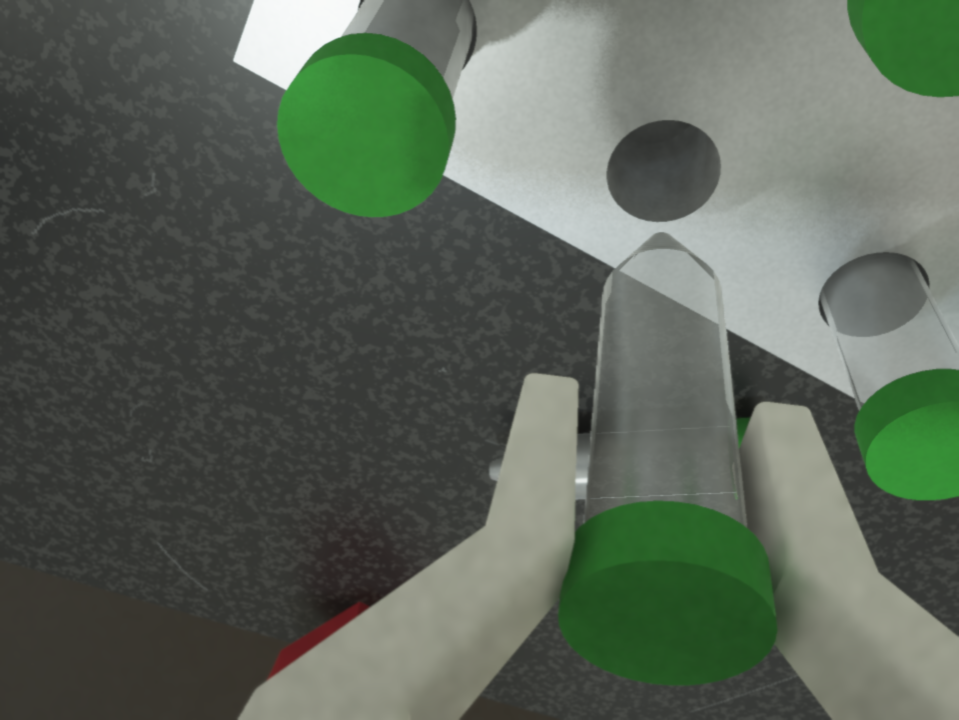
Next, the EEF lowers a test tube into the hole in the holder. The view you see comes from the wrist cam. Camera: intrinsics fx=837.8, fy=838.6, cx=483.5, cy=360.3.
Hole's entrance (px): [663, 173]
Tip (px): [661, 243]
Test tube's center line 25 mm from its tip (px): [662, 361]
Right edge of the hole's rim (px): [720, 163]
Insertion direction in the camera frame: [0.10, -0.64, 0.76]
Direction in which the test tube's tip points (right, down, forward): [0.16, -0.63, 0.76]
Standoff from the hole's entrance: 11.2 mm
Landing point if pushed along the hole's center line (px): [656, 202]
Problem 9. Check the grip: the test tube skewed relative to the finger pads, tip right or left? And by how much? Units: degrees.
3.2 degrees right
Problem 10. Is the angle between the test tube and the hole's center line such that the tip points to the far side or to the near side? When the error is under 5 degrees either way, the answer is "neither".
neither
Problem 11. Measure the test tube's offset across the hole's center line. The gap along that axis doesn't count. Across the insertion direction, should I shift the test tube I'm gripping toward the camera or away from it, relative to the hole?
I should shift it toward the camera.
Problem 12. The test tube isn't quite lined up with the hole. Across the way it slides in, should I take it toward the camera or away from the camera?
toward
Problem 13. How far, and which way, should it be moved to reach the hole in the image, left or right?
1.4 mm right
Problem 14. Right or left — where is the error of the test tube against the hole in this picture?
Left
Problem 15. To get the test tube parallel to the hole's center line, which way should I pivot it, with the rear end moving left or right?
Right
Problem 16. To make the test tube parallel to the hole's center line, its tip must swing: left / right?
Left
